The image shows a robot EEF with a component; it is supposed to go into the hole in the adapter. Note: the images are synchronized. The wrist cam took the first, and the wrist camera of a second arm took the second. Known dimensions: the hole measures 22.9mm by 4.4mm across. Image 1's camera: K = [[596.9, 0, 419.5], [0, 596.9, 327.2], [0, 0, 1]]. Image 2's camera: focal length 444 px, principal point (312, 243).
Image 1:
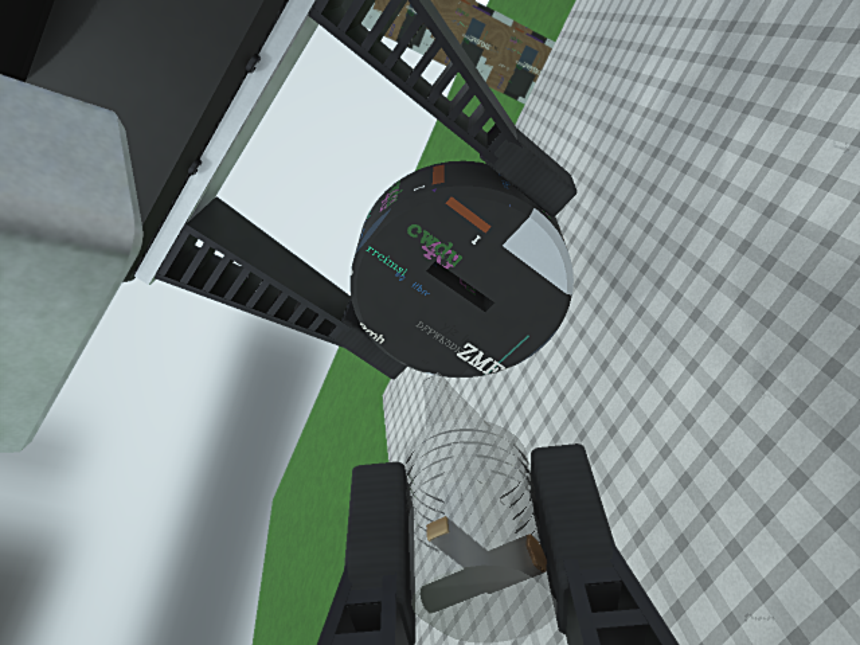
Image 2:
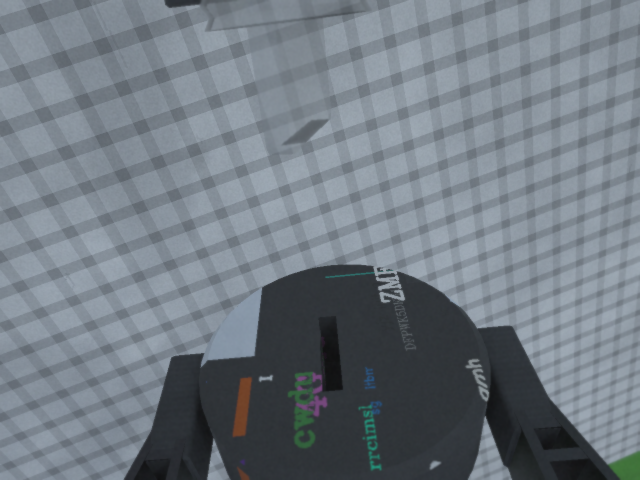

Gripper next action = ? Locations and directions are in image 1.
Tilt the component's rear end 5 degrees left and 4 degrees to the near side, pivoting on its tip. Twist it 17 degrees counterclockwise, as seen from its rear end. Move the component 1 mm right and 1 mm to the far side. Then slide it straight in.
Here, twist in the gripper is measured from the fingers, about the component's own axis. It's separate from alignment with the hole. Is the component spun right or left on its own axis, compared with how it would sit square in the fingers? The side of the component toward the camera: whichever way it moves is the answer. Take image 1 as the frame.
Left
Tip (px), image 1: (458, 403)
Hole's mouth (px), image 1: (461, 287)
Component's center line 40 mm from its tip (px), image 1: (481, 571)
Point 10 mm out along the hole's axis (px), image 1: (461, 305)
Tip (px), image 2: (303, 134)
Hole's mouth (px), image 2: (329, 350)
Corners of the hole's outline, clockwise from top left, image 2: (318, 317), (336, 315), (343, 390), (322, 391)
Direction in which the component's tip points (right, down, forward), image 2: [0.11, 0.88, 0.46]
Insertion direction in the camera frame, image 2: [0.10, 0.83, 0.55]
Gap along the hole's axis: 53 mm
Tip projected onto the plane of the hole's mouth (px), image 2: (330, 356)
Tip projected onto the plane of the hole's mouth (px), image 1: (455, 283)
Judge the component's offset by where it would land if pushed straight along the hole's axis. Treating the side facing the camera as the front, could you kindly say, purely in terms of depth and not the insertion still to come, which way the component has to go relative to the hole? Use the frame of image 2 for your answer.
Toward the back
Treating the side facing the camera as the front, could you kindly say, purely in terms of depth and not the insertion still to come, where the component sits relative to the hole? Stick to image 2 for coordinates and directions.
In front of it
